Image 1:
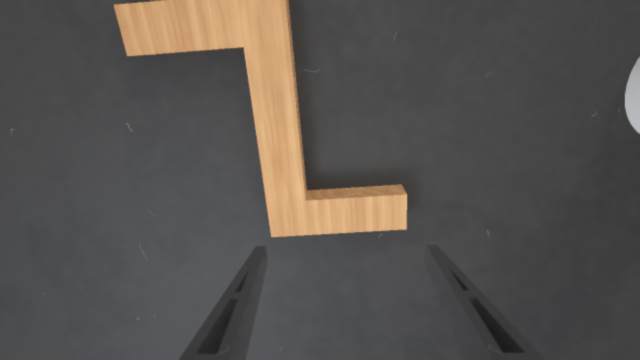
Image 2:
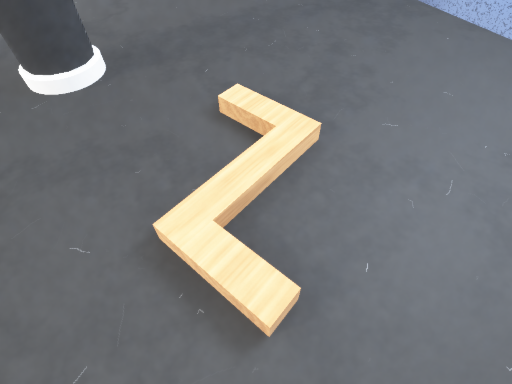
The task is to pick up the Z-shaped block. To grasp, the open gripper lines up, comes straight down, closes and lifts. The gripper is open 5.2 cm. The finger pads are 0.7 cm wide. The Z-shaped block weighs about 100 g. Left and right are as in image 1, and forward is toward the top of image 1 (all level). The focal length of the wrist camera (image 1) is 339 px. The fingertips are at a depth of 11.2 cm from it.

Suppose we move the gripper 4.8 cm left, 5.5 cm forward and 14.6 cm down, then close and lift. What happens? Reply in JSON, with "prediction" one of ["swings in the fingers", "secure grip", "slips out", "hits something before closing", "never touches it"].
{"prediction": "secure grip"}

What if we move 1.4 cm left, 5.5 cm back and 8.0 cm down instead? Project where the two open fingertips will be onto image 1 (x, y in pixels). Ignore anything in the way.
(269, 256) and (355, 255)

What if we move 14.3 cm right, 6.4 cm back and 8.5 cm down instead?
(520, 265) and (604, 264)
